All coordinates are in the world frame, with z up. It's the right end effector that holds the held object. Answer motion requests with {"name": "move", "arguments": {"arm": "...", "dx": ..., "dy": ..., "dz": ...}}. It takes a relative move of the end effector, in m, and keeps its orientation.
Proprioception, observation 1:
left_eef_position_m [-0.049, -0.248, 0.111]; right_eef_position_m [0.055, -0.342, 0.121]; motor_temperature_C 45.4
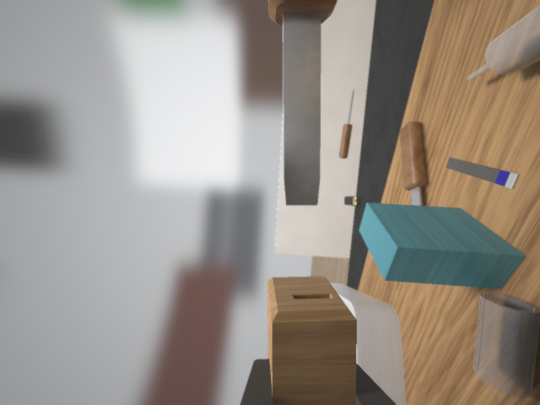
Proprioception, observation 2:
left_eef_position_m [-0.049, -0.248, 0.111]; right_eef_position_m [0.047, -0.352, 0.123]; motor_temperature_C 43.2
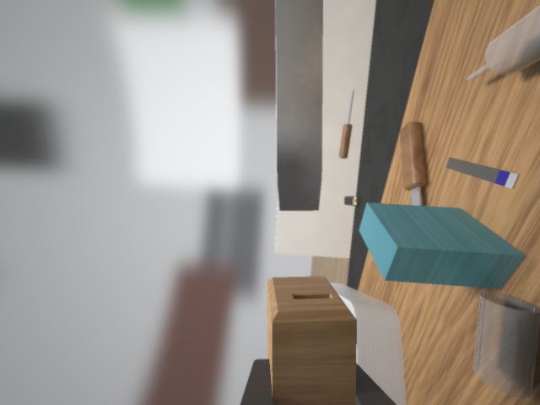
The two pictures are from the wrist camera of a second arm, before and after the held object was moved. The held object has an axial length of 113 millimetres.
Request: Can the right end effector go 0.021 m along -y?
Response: {"name": "move", "arguments": {"arm": "right", "dx": 0.000, "dy": -0.021, "dz": 0.000}}
